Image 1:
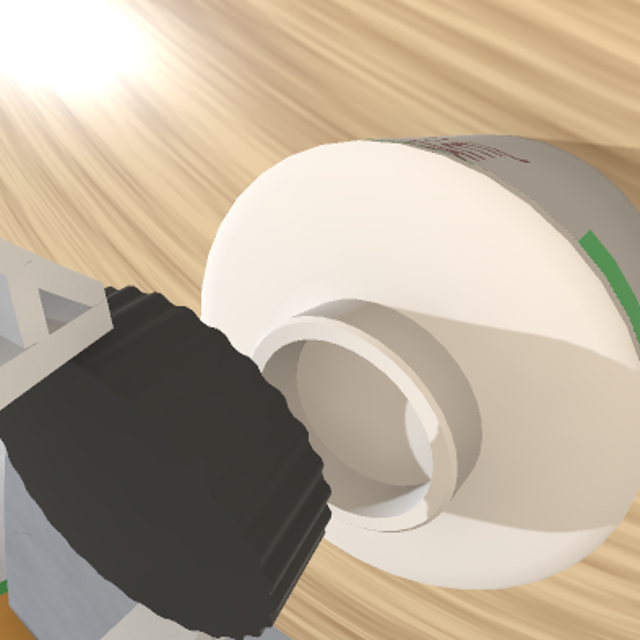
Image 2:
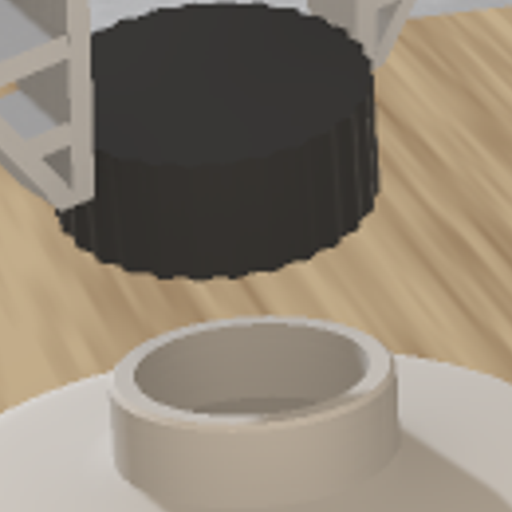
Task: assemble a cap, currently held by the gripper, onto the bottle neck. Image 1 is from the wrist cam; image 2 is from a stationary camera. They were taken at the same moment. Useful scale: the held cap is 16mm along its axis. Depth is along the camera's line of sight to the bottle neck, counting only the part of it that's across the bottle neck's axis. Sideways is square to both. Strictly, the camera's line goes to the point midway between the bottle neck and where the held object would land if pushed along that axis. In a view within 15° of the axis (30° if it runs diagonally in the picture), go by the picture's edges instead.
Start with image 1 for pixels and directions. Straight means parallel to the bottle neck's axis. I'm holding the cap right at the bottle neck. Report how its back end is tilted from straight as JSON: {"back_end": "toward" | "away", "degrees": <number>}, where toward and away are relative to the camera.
{"back_end": "toward", "degrees": 2}
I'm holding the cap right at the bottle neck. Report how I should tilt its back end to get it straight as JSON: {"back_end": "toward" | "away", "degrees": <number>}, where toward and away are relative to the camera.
{"back_end": "away", "degrees": 2}
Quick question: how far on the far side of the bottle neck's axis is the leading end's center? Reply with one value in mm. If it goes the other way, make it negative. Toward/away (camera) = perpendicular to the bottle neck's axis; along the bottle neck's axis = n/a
5.5
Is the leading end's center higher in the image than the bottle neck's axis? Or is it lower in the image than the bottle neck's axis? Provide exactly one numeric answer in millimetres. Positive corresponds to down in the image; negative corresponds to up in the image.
-10.1
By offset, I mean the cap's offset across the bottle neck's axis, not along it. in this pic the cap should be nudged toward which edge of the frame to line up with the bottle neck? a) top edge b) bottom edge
b
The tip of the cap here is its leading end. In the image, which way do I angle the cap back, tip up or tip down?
Tip down
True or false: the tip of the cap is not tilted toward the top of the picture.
False
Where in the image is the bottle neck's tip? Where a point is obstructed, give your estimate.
(338, 434)
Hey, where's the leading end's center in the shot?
(185, 436)
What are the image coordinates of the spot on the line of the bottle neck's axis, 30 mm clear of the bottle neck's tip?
(193, 540)
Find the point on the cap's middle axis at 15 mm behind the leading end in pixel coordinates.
(113, 504)
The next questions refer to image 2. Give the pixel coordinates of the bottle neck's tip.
(252, 368)
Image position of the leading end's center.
(217, 192)
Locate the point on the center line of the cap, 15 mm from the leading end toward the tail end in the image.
(208, 85)
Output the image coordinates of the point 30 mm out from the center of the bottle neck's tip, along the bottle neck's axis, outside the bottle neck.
(238, 133)
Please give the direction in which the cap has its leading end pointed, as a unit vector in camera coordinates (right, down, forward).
[0.03, 0.88, 0.48]
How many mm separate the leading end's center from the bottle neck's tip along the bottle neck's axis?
18.7 mm
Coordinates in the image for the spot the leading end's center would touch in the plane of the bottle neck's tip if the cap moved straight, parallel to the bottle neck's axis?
(226, 335)
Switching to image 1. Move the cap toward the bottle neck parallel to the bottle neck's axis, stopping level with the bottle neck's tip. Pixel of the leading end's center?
(274, 389)
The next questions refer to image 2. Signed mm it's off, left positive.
2.9 mm
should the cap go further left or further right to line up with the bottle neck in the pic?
further right
